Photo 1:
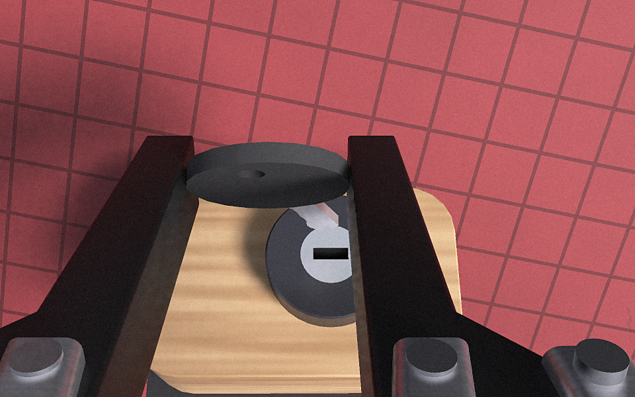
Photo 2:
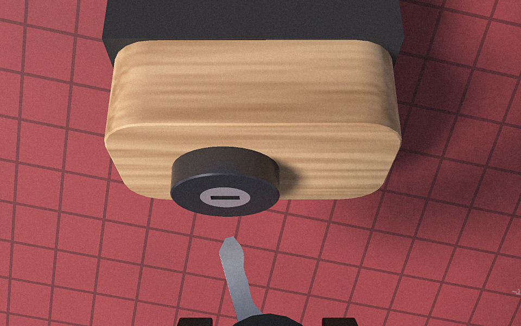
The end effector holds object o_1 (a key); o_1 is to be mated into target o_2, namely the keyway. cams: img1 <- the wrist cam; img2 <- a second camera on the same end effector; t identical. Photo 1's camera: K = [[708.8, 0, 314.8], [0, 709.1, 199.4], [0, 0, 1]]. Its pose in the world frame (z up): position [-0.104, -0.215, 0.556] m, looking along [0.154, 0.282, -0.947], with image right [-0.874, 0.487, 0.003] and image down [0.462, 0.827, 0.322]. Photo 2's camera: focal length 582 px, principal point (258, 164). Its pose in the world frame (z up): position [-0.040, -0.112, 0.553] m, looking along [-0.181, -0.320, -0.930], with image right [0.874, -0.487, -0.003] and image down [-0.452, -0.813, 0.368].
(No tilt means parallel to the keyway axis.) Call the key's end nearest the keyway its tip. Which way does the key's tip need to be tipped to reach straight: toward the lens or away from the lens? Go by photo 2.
Toward the lens, by 9°.
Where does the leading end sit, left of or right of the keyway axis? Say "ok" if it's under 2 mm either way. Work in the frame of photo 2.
ok
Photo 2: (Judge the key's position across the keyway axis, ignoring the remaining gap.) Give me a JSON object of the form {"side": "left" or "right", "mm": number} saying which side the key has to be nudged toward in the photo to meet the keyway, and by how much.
{"side": "left", "mm": 1.4}
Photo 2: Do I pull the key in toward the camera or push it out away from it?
Pull it in toward the camera, 2.3 mm.
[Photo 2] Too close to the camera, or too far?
Too far.
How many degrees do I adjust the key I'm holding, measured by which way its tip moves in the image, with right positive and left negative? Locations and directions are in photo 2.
15°
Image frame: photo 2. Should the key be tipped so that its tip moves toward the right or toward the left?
Its tip should move toward the right.
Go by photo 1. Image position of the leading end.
(325, 225)
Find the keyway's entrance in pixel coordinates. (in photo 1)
(330, 253)
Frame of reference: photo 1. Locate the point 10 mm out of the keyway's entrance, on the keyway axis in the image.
(331, 237)
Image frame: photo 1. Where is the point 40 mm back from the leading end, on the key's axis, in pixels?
(253, 166)
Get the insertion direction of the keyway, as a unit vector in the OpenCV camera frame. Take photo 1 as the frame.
[0.00, 0.40, 0.92]
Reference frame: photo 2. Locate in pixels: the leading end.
(229, 239)
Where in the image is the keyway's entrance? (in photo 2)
(225, 197)
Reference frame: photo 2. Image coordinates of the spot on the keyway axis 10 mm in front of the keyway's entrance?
(224, 235)
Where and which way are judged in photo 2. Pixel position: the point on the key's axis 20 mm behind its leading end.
(251, 313)
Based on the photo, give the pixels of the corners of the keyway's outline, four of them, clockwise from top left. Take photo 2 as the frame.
(210, 195), (239, 195), (239, 199), (211, 199)
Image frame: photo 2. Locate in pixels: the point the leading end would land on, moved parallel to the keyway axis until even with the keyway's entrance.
(230, 201)
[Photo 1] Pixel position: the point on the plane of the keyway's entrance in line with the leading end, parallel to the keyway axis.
(324, 242)
